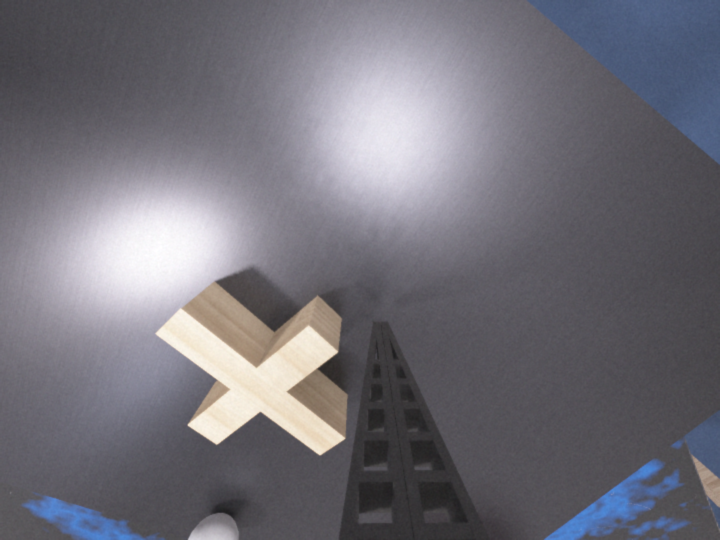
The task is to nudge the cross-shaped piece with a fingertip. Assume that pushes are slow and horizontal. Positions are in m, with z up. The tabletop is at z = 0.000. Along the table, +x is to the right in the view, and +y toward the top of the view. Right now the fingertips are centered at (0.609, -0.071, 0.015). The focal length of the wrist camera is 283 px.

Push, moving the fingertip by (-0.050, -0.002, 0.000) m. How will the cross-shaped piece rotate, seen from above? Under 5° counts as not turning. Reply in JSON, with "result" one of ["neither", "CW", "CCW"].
{"result": "CCW"}

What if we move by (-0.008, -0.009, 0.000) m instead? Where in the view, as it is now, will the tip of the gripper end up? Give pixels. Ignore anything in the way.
(363, 342)
